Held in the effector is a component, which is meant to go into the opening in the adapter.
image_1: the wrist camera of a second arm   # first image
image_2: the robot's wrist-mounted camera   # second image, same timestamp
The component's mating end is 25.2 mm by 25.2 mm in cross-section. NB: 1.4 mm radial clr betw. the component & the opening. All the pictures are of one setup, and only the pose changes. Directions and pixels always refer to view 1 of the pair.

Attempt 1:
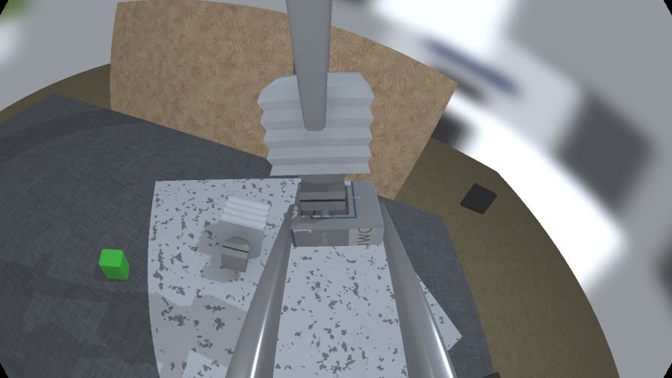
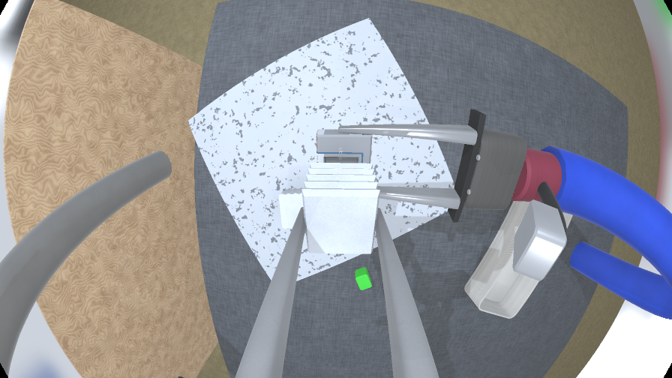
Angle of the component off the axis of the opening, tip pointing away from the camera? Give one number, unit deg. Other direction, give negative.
0

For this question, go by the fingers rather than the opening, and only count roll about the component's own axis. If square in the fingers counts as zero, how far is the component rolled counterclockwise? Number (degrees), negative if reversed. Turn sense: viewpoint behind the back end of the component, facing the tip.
0

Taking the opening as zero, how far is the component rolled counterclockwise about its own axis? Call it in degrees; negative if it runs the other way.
0

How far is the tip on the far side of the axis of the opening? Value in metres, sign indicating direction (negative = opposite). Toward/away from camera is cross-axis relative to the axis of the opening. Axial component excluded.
0.0000
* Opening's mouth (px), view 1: [324, 198]
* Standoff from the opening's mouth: 0.0011 m

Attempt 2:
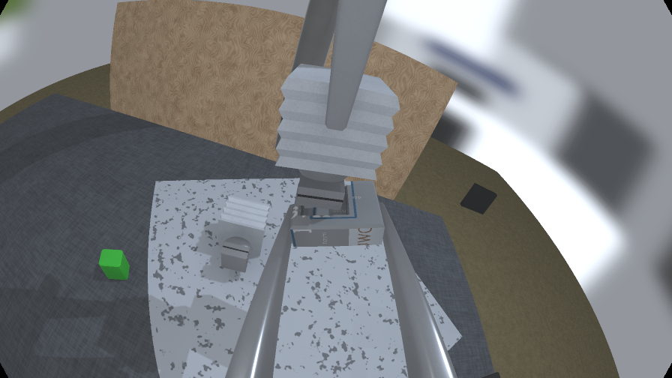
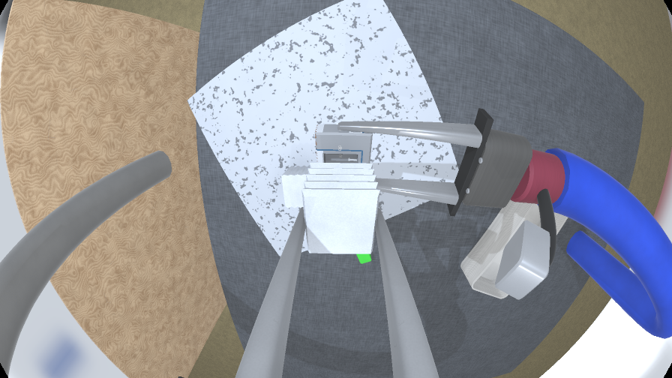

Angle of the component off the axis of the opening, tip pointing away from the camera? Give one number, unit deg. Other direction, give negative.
3

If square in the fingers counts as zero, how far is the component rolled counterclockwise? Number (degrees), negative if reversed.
0

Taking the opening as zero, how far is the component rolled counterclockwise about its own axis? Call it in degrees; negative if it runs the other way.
0

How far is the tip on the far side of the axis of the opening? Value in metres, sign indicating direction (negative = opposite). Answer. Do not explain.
-0.0003
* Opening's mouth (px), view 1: [324, 198]
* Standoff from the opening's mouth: 0.0039 m

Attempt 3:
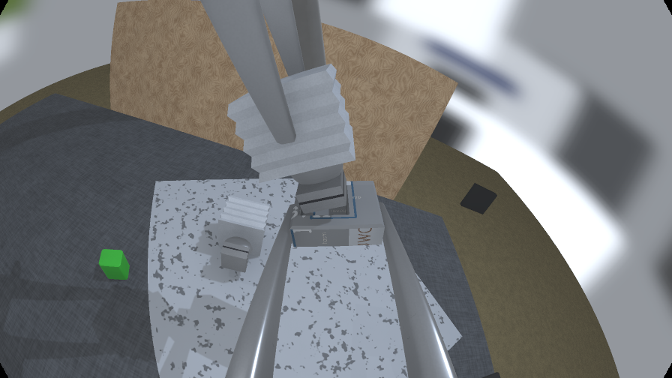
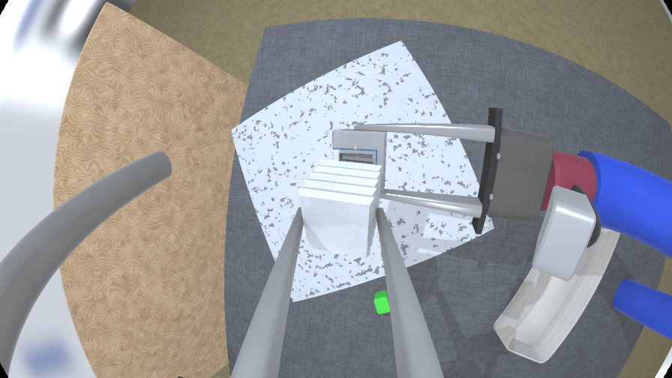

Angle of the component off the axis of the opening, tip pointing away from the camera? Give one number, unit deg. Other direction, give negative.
-3

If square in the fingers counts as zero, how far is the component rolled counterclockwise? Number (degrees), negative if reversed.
2

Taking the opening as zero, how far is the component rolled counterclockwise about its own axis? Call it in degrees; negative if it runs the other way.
-2

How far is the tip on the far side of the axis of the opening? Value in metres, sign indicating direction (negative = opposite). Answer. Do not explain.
-0.0034
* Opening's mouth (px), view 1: [324, 198]
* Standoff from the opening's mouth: 0.0039 m

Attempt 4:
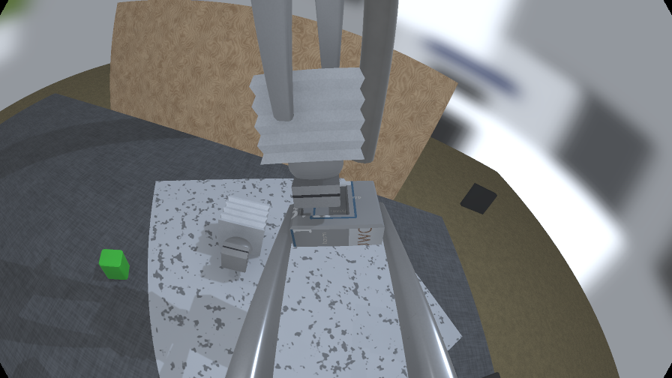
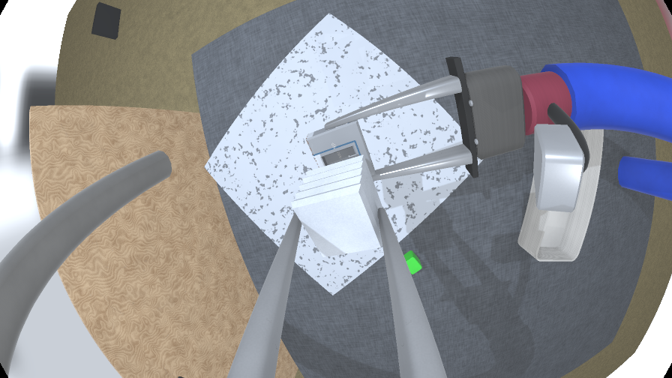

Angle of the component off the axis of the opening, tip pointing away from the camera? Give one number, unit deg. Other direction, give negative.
-7

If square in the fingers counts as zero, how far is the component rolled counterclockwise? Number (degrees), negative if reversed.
22

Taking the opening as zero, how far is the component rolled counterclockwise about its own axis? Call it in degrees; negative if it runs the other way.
1

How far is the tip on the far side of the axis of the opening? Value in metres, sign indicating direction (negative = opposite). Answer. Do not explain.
-0.0046
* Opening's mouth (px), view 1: [324, 198]
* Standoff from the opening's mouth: 0.0058 m

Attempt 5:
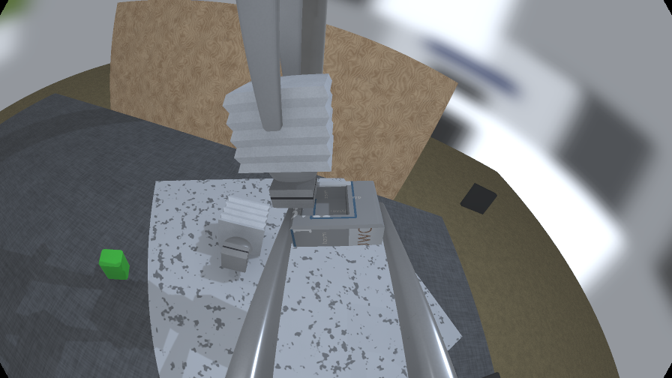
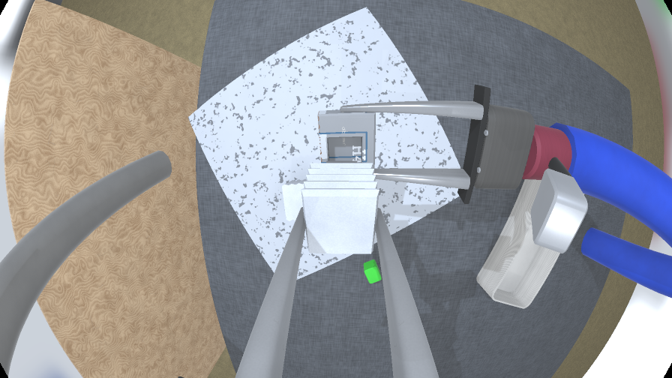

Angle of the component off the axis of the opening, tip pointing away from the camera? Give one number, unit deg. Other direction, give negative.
-1

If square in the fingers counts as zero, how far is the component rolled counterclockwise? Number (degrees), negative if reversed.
1

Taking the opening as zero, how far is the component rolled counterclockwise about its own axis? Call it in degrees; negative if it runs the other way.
-2

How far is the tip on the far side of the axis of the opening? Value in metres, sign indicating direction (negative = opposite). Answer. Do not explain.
0.0057
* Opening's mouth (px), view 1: [324, 198]
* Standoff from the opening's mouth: 0.0003 m
